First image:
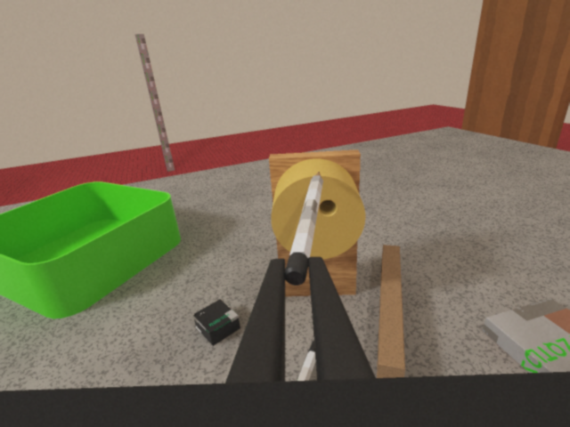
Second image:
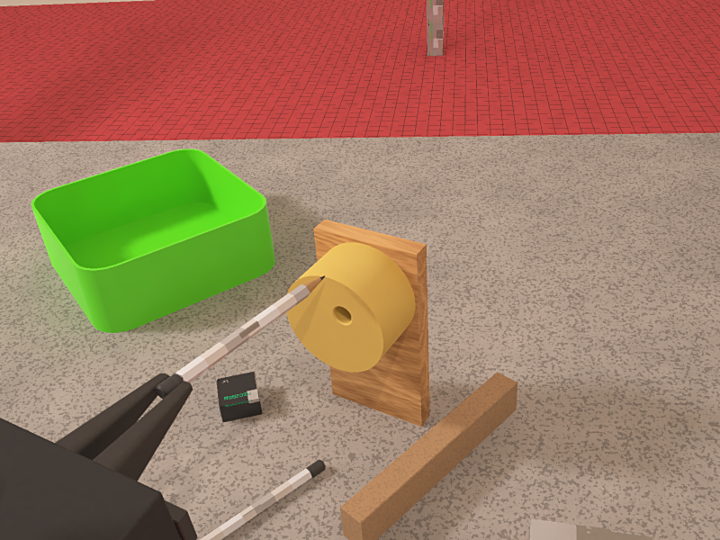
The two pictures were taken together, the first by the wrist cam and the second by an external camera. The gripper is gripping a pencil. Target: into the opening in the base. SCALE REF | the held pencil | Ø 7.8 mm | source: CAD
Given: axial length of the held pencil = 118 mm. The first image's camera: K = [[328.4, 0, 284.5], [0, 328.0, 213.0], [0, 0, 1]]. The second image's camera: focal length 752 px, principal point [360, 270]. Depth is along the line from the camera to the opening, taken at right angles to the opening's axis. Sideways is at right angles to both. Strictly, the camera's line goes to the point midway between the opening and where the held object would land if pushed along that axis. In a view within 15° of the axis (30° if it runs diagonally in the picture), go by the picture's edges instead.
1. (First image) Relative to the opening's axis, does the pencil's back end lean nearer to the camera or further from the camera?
Nearer
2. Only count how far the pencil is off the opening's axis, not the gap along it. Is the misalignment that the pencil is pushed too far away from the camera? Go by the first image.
No
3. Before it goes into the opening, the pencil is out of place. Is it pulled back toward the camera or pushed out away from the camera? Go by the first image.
Pulled back
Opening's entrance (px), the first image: [327, 208]
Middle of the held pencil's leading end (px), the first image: [318, 172]
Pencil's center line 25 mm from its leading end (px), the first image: [315, 185]
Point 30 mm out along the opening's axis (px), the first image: [331, 228]
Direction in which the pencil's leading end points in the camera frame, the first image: [0.16, -0.42, 0.89]
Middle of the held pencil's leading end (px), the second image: [324, 276]
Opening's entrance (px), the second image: [342, 315]
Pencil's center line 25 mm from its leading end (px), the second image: [295, 297]
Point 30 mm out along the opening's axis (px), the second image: [313, 345]
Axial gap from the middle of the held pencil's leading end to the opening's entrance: 4.6 mm
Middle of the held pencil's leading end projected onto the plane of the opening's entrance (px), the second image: [329, 272]
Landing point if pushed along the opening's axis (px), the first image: [318, 169]
